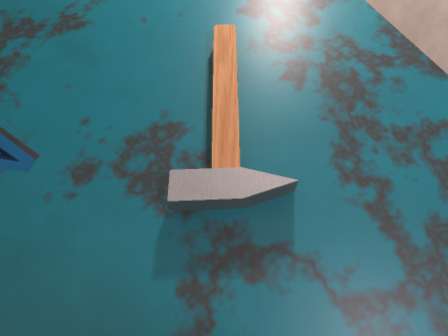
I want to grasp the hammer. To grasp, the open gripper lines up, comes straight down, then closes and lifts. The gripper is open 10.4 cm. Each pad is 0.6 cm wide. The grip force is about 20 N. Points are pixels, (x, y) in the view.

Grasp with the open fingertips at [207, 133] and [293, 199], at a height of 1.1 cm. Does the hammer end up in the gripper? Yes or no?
No
